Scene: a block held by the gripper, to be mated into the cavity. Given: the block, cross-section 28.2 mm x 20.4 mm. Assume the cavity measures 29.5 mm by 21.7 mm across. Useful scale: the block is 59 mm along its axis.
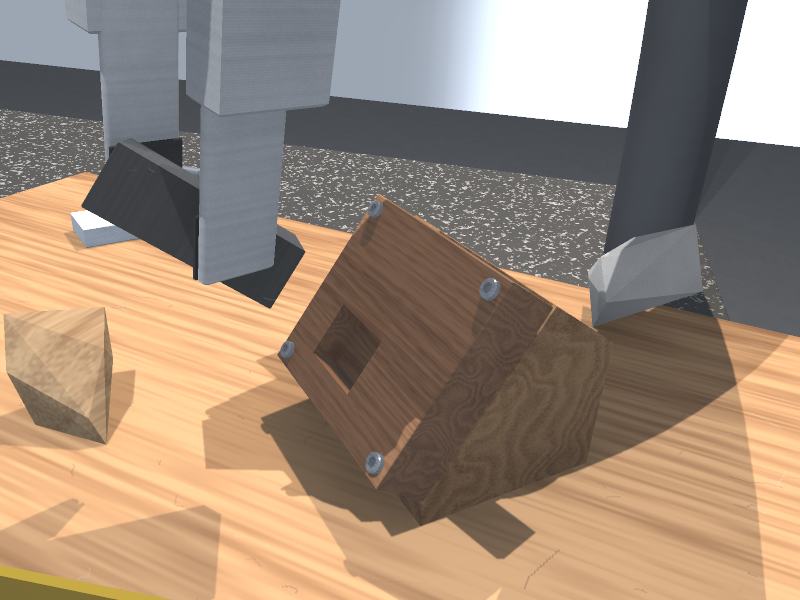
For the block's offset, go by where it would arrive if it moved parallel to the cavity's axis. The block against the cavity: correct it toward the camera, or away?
away

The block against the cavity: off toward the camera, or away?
toward the camera

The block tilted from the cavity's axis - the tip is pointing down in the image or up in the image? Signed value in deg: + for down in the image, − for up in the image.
4.6

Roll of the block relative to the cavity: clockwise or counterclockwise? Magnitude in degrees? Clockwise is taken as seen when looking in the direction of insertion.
1.3° counterclockwise

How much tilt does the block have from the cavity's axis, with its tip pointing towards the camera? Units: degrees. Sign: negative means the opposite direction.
19.0

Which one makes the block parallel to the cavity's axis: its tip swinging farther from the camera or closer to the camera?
farther
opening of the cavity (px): (345, 347)
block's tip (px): (284, 270)
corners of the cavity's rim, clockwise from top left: (343, 304), (381, 341), (347, 394), (312, 352)
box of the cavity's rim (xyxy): [312, 304, 381, 394]
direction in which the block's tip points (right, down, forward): [0.81, 0.48, 0.34]
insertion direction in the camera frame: [0.69, 0.35, 0.64]
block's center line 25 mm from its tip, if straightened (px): (216, 238)
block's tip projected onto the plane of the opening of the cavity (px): (367, 310)
